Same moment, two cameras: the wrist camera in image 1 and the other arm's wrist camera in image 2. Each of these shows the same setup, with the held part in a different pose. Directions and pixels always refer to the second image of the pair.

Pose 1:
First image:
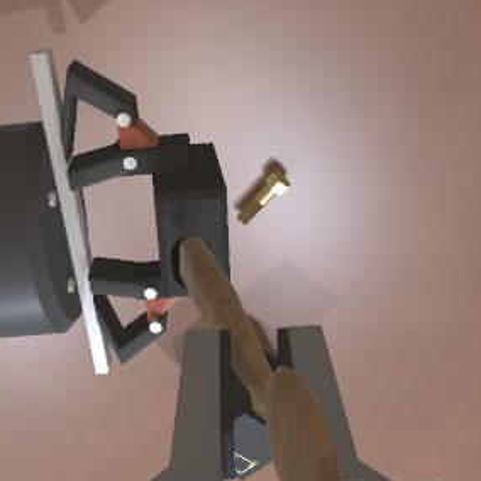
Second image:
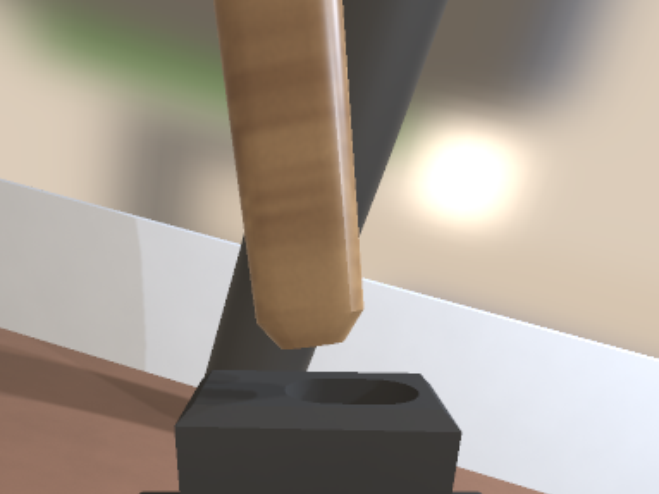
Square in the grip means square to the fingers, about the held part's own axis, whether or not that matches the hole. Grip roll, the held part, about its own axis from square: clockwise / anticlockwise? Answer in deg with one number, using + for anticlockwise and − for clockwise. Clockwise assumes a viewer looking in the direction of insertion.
-2.9
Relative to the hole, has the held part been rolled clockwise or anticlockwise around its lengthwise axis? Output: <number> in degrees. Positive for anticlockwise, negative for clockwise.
-4.5
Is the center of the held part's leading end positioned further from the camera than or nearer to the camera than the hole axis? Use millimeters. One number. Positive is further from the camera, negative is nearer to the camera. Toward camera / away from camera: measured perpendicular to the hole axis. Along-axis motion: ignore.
-0.6
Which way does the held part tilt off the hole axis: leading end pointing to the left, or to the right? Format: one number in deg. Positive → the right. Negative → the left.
8.3

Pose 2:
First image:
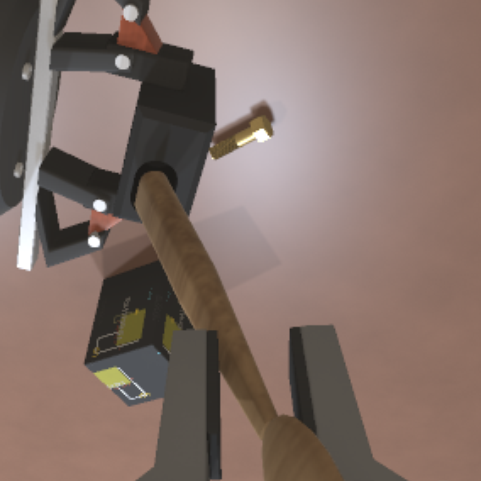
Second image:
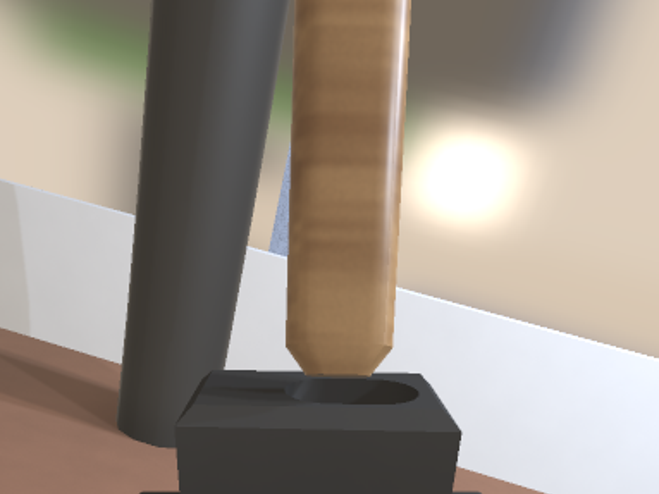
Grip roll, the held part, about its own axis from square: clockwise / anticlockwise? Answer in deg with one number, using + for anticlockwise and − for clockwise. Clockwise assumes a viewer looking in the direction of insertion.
-17.5
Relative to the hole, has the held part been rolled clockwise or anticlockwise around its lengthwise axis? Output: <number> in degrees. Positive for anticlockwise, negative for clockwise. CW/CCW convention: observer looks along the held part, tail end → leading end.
1.5
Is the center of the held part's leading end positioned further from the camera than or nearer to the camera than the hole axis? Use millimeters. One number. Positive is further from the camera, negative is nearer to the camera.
-2.5
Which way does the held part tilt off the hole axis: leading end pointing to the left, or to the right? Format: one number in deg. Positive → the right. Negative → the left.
1.2

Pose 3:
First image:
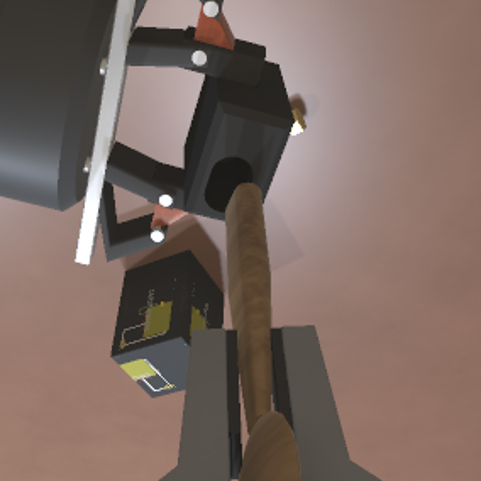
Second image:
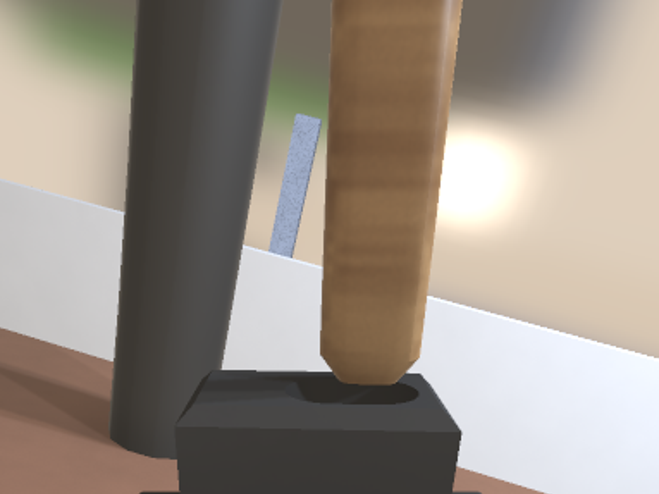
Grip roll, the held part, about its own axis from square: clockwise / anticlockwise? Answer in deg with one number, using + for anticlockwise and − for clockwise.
-23.8
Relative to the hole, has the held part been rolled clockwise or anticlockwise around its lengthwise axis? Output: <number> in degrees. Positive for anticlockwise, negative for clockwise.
-4.9
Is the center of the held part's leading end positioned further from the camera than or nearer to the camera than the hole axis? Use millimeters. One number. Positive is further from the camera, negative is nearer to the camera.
5.8
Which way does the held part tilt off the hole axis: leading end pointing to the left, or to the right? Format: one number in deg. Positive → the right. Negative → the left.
0.2

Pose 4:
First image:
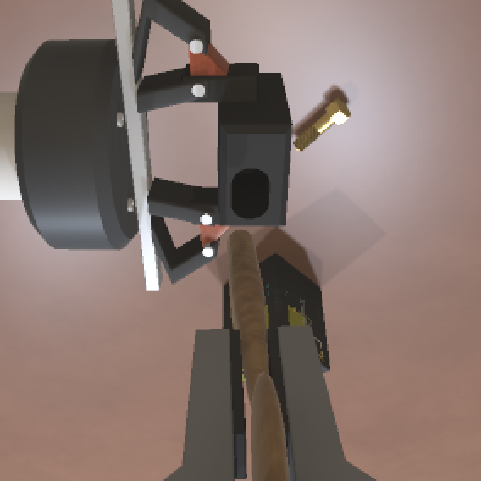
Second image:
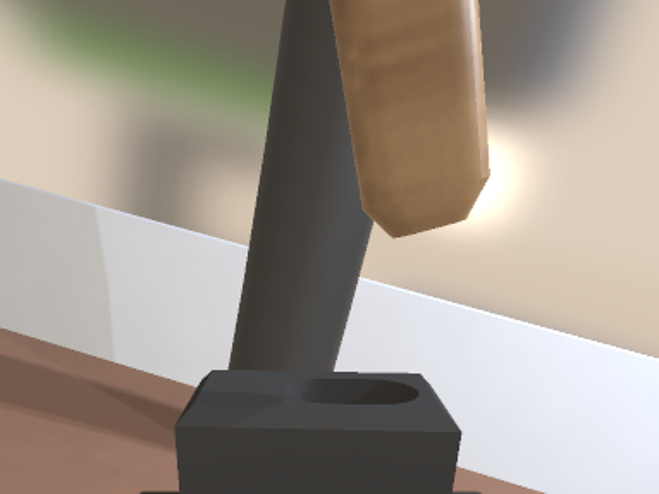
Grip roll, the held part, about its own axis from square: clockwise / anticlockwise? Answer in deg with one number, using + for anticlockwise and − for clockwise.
-2.0
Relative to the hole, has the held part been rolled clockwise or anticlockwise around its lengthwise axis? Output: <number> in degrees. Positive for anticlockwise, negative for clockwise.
0.4
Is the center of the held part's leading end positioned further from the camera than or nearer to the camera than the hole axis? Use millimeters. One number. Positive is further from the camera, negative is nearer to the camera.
-3.0
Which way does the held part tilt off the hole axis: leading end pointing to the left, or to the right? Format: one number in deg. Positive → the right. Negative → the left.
14.1

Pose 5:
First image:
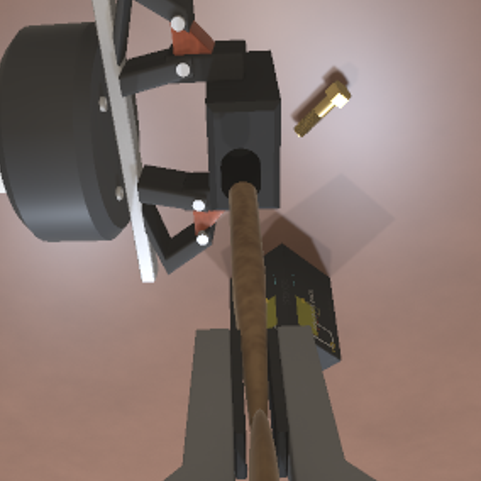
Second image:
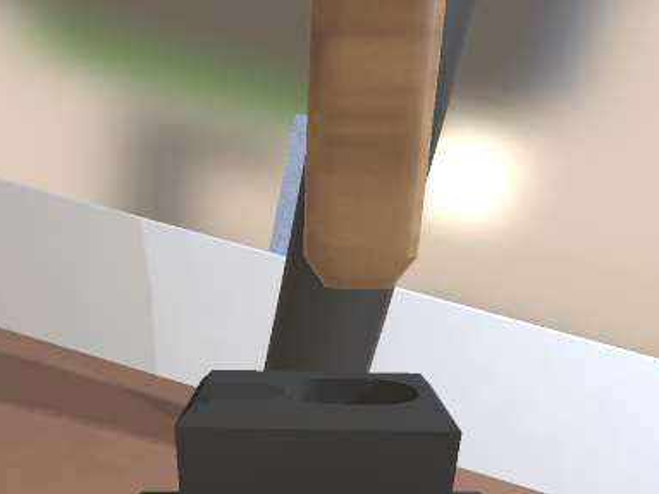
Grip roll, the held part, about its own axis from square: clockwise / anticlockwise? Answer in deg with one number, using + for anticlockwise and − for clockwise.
0.0
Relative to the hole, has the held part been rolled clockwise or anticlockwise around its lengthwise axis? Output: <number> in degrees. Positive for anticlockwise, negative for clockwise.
0.0
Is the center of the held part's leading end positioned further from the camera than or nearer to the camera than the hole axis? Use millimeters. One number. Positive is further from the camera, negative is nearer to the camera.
0.0
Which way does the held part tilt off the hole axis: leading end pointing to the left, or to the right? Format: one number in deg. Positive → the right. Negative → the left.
0.0
